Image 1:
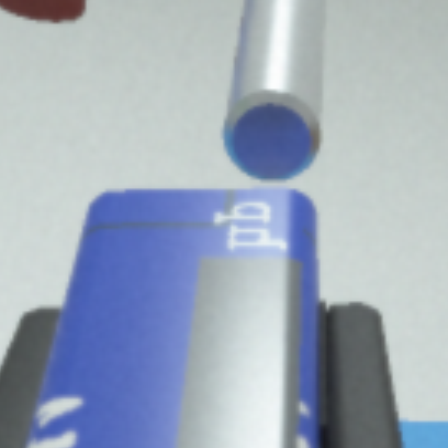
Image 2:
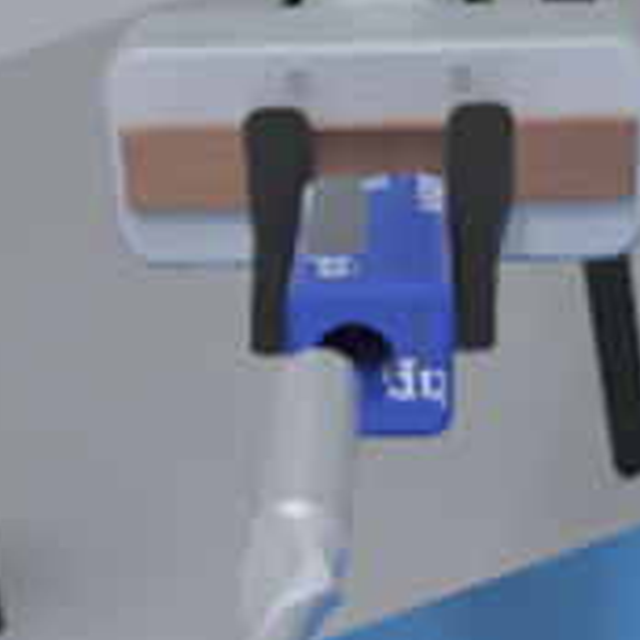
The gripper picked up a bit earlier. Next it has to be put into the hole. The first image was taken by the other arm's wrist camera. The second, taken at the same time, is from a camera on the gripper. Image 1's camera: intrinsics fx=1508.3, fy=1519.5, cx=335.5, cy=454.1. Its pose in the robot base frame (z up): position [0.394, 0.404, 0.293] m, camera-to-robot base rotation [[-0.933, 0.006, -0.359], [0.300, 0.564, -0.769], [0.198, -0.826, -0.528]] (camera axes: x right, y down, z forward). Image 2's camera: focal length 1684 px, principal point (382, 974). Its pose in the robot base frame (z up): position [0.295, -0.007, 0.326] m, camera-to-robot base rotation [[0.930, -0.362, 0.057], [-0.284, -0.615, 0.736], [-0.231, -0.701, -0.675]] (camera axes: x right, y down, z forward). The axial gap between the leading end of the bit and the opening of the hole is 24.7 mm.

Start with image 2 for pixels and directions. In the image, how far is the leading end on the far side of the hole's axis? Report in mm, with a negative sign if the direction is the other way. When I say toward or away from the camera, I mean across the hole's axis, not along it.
-4.8
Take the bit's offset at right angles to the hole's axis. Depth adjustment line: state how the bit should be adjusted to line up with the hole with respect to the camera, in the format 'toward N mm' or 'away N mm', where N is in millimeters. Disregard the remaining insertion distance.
away 4.8 mm
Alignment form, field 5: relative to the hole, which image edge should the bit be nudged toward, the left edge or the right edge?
Right edge
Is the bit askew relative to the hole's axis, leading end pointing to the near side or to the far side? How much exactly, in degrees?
1 degree to the near side
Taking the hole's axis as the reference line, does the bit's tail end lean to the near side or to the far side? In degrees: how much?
1 degree to the far side
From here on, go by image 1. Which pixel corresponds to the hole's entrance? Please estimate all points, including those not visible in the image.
(231, 276)
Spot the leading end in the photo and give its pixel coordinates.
(271, 140)
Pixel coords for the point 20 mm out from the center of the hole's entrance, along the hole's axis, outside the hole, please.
(238, 196)
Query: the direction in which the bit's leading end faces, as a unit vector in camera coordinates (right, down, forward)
[-0.01, 0.60, -0.80]
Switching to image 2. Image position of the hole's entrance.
(354, 365)
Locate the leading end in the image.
(319, 389)
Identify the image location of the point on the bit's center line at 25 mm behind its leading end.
(309, 460)
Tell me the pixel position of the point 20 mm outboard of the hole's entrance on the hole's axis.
(351, 413)
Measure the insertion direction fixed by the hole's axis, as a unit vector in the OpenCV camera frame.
[0.01, -0.64, 0.77]
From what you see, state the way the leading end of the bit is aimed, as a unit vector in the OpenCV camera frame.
[0.03, -0.65, 0.76]
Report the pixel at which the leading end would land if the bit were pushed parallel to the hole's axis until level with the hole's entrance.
(325, 332)
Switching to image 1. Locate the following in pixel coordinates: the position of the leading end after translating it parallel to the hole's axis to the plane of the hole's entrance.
(265, 235)
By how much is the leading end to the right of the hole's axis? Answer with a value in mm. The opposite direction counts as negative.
+3.7
